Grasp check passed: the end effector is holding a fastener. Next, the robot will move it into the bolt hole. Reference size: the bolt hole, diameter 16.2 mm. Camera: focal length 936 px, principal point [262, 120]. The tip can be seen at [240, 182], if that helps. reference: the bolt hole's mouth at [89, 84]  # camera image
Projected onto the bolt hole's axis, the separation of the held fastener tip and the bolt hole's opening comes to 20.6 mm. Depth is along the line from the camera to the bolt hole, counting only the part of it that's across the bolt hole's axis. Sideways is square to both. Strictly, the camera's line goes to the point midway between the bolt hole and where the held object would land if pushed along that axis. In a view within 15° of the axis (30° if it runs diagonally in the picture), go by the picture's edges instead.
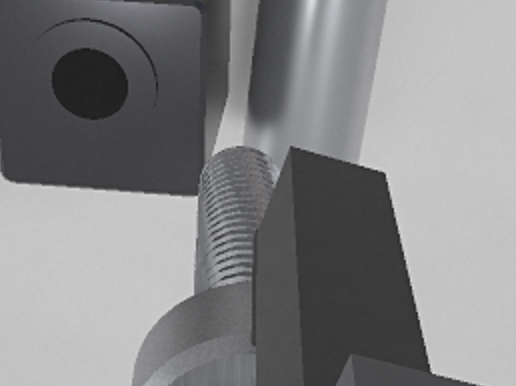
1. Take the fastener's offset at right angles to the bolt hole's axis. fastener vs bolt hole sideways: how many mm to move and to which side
35 mm, left
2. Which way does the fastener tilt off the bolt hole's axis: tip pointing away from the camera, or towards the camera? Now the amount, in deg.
6 degrees away
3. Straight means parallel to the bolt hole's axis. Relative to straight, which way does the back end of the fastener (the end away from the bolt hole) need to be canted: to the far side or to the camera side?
Far side
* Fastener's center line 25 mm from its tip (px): [243, 247]
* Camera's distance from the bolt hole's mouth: 19.8 cm
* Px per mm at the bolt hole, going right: 4.9
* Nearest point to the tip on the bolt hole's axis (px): [63, 128]
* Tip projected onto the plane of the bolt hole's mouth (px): [249, 134]
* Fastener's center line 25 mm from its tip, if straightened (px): [225, 256]
